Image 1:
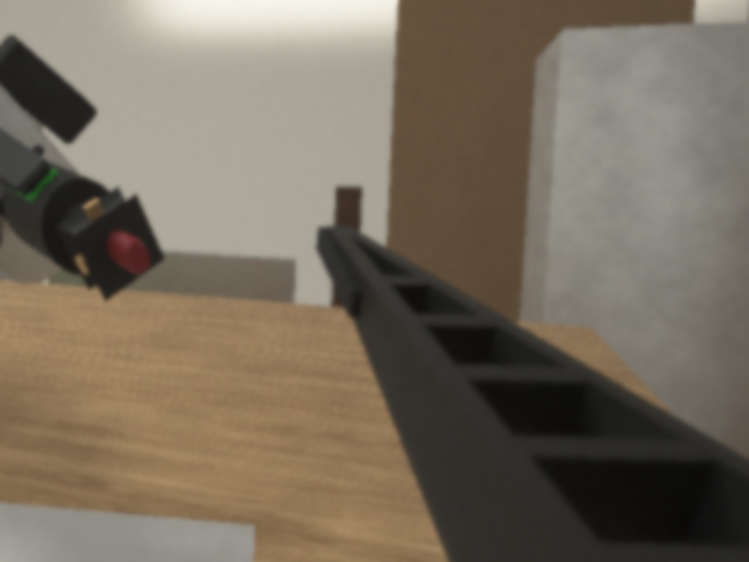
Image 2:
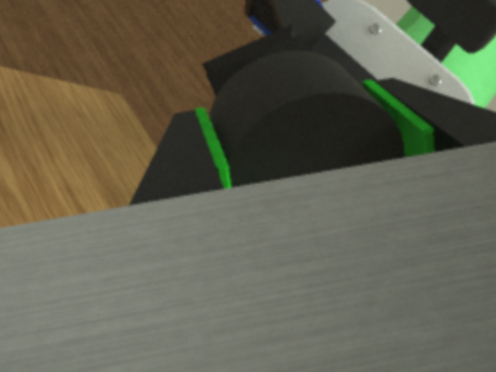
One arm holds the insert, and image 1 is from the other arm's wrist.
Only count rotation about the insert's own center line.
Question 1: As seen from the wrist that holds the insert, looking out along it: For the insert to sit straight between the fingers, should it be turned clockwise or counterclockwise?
Clockwise
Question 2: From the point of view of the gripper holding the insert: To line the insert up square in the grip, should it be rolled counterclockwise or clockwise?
Clockwise
